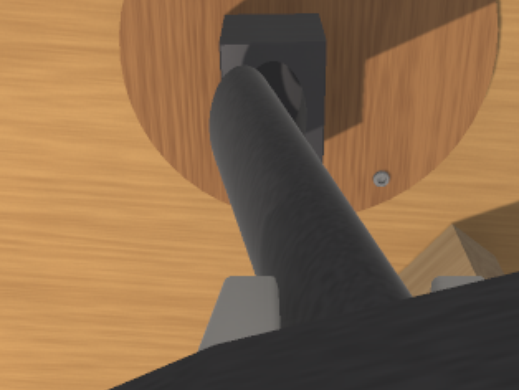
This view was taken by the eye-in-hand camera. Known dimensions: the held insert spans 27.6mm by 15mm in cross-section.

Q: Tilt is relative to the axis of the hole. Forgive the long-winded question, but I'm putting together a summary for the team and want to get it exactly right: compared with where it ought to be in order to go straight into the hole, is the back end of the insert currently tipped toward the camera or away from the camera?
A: Toward

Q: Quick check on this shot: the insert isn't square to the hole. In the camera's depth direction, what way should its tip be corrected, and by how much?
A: Toward the camera, 1.9°

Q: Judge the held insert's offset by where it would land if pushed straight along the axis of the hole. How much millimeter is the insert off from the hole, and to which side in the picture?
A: 6.7 mm to the left

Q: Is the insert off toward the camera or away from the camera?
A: toward the camera

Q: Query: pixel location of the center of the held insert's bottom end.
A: (243, 127)

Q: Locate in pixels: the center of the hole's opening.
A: (273, 119)

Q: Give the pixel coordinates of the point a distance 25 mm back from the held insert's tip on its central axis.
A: (266, 174)

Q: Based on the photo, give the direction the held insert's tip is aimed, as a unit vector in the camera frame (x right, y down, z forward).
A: [-0.19, -0.44, 0.88]

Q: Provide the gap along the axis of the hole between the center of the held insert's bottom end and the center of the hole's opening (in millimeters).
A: 12.2

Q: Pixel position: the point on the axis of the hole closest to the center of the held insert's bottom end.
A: (274, 140)

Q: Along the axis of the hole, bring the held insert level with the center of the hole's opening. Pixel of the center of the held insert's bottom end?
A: (244, 107)
